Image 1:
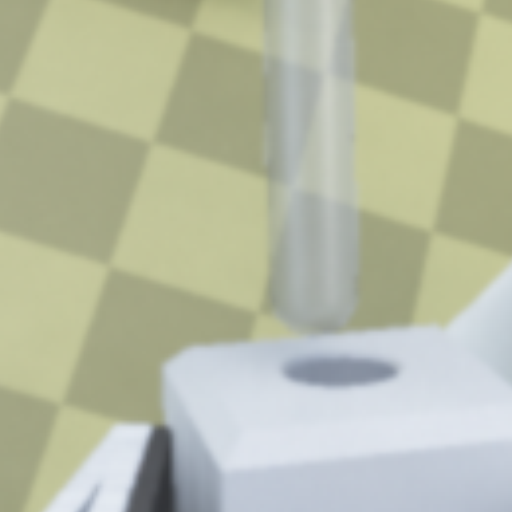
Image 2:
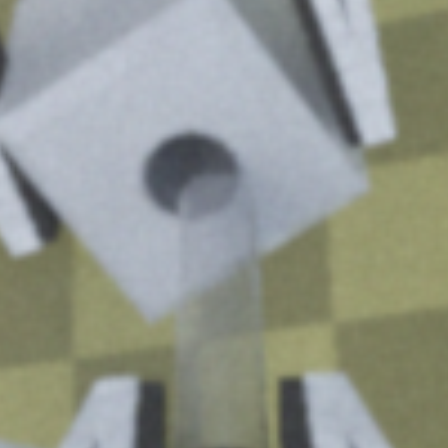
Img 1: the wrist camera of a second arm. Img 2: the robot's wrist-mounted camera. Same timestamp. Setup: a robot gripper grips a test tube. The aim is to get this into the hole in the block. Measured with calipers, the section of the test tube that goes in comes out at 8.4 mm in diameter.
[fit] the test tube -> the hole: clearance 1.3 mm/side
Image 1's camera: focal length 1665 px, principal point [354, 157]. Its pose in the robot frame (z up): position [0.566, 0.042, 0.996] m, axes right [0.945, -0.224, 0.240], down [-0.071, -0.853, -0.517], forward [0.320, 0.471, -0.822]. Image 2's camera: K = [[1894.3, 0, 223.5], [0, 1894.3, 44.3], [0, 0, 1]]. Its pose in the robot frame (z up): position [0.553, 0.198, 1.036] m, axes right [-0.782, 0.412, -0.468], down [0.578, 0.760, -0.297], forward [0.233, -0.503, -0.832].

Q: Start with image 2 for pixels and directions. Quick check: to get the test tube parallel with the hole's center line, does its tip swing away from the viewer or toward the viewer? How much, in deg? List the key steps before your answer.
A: If it were straight, the test tube would be seen about 27° from end-on
It's seen about 28° from end-on
Its tail end leans 28 - 27 = 1° away from the viewer, so its tip points toward the viewer
Final answer: Away, 1°

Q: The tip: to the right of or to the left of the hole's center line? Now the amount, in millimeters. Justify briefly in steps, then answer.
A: Tip at [216, 192], hole at [191, 178]
Gap along the axis ≈ 3.2 mm
Pushed straight in, it lands at [216, 179]
Its miss has a component of 24.5 px to the right
Scale that way ≈ 8.8 px/mm
Offset = 24.5 / 8.8 = 2.8 mm
Final answer: Right, 2.8 mm
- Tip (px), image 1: [314, 334]
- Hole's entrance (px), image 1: [341, 368]
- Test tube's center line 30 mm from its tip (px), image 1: [308, 23]
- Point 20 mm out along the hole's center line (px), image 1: [337, 163]
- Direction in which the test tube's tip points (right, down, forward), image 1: [0.01, 0.99, 0.16]
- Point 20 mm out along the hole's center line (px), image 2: [191, 265]
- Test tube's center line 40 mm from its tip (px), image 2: [221, 395]
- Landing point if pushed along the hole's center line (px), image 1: [314, 365]
